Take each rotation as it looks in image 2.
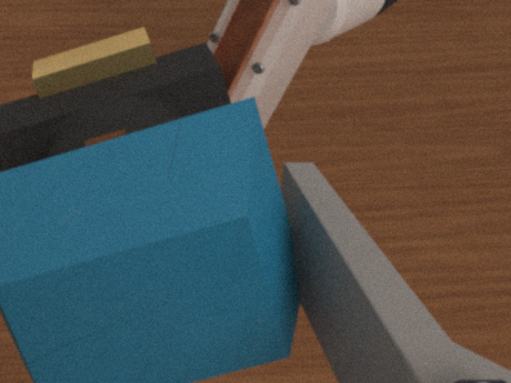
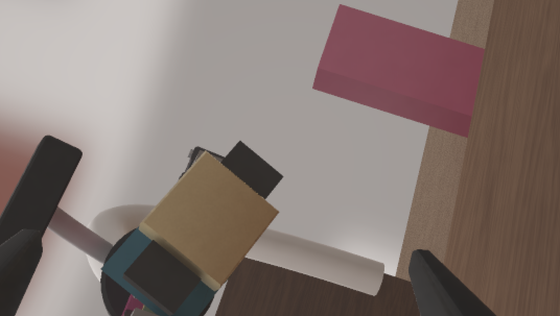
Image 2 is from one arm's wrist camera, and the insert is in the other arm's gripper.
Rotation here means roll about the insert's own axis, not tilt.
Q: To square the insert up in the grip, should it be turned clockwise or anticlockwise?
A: anticlockwise
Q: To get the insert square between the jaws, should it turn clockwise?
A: no
